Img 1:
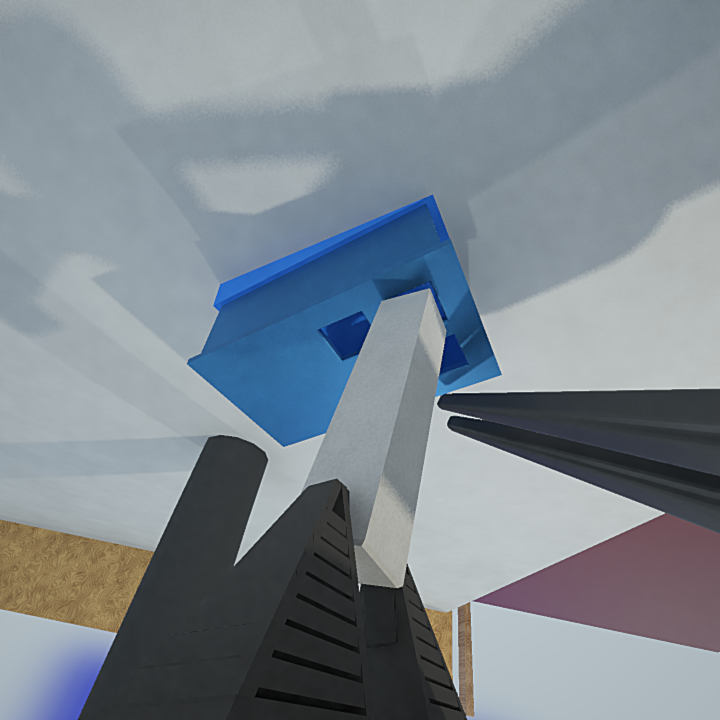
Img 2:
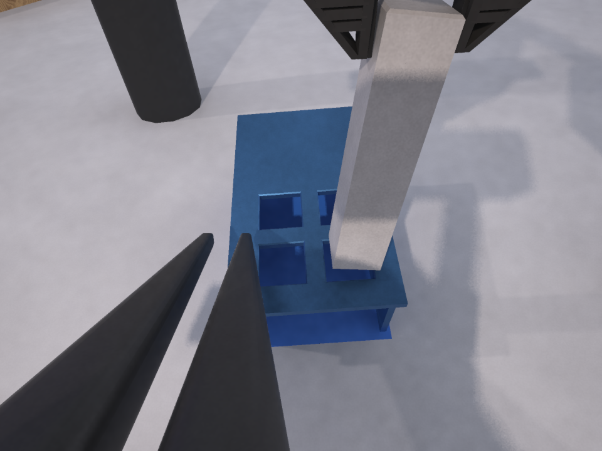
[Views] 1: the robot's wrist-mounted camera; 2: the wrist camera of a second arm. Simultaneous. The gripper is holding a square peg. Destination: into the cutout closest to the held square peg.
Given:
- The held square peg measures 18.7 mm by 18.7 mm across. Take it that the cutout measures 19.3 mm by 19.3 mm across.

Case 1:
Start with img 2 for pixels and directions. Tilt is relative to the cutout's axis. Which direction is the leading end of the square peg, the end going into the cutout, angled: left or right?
left
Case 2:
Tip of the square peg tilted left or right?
Left
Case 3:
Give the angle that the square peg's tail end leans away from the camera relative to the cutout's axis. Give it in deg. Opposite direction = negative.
15
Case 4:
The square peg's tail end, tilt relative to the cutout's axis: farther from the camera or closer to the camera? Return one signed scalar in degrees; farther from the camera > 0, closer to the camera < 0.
15
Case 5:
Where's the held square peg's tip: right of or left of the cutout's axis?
Right
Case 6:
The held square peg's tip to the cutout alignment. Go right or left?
Left
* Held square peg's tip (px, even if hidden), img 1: [414, 314]
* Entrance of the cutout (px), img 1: [414, 312]
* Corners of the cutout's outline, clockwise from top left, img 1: [381, 303], [429, 282], [447, 320], [401, 338]
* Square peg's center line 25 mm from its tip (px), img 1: [401, 358]
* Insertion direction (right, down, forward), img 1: [-0.01, -0.68, 0.73]
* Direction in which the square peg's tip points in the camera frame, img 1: [0.26, -0.64, 0.72]
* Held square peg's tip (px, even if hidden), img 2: [353, 253]
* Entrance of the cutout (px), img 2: [347, 258]
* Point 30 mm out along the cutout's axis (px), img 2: [351, 216]
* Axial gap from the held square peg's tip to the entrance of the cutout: 4 mm
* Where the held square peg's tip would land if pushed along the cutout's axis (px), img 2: [352, 258]
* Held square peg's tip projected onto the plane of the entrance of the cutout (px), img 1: [413, 308]
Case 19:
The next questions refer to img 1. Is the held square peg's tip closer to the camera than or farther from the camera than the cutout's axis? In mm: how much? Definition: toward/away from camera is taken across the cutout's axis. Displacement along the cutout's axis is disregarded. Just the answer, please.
2 mm closer
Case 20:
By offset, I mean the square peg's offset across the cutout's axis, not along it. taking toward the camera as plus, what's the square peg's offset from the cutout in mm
+2 mm
